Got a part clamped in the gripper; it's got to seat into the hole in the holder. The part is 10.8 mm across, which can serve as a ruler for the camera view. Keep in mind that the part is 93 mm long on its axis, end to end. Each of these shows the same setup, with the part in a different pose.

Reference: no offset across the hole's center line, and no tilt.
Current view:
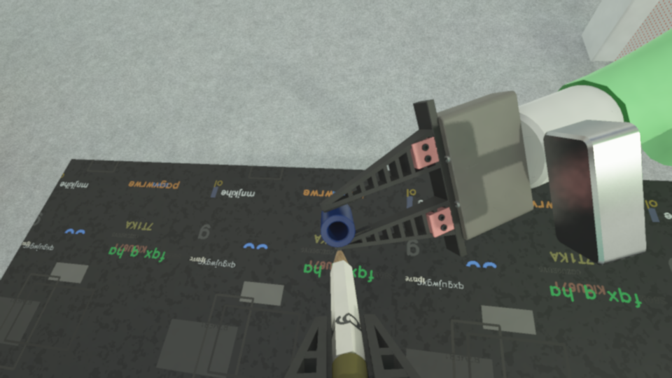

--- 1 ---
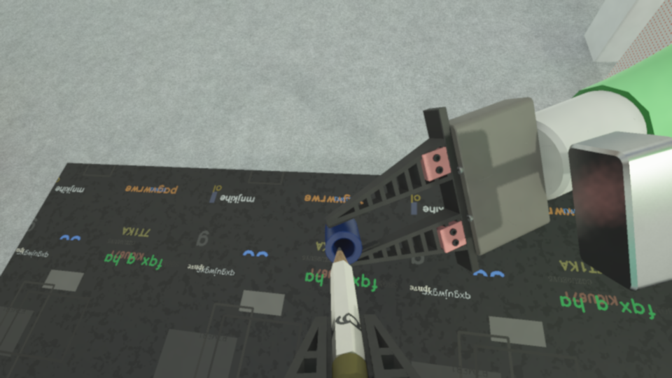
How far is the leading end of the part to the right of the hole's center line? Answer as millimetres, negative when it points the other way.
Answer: -2.4
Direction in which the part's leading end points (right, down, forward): [-0.01, -0.26, 0.96]
